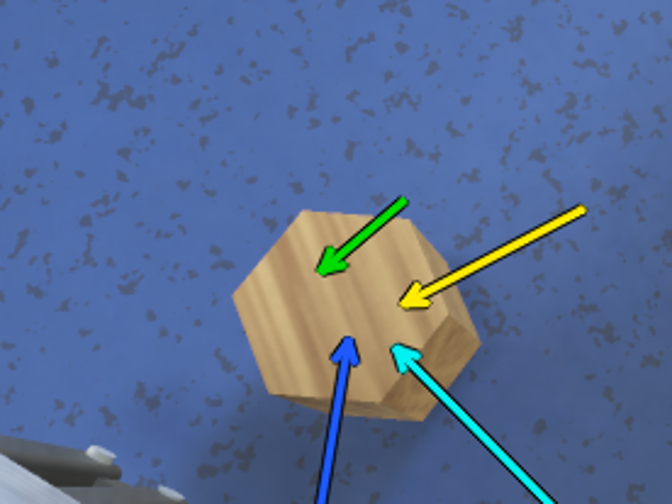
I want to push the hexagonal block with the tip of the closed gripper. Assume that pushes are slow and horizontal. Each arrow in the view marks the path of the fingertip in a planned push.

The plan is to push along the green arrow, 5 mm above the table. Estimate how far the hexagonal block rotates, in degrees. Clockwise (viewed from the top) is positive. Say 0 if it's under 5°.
-31
